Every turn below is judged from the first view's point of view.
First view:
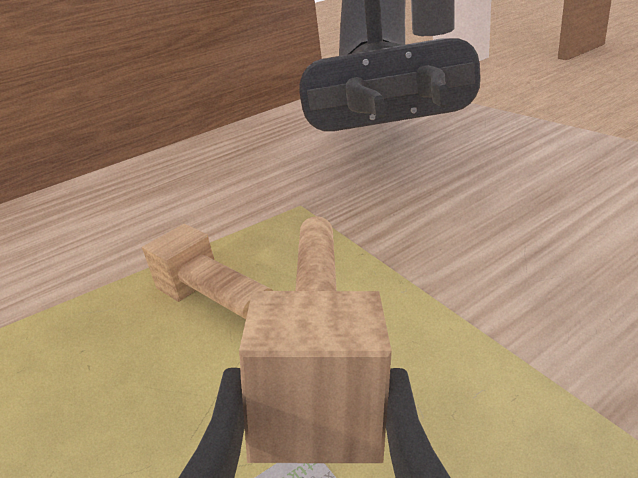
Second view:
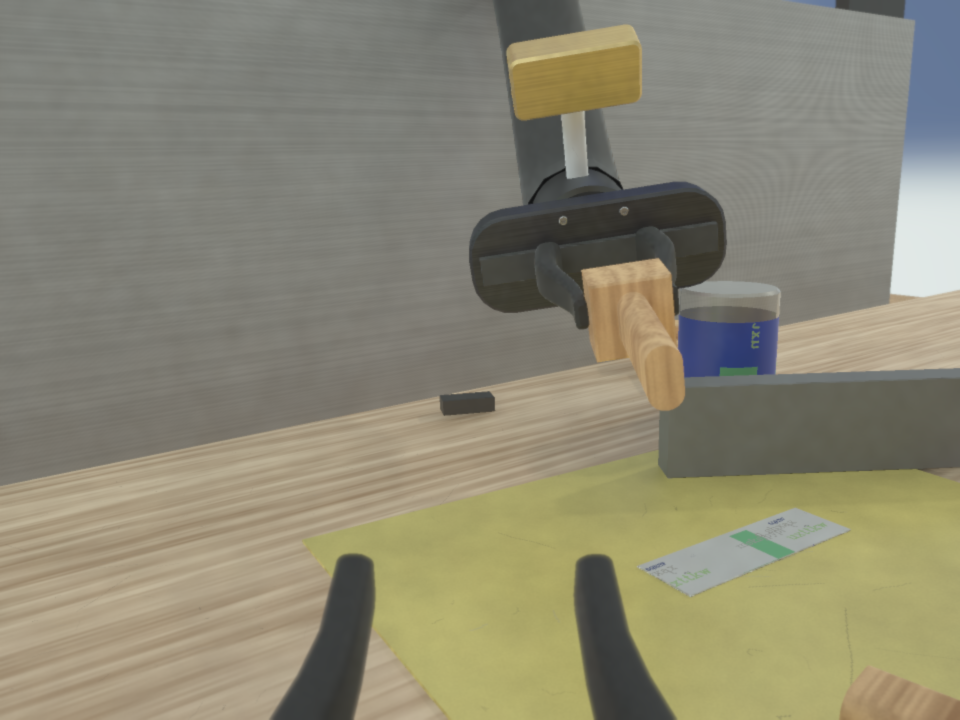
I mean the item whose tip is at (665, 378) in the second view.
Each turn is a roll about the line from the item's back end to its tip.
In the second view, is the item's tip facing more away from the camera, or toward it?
toward

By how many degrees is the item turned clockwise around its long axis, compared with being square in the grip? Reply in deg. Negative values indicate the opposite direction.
0.0
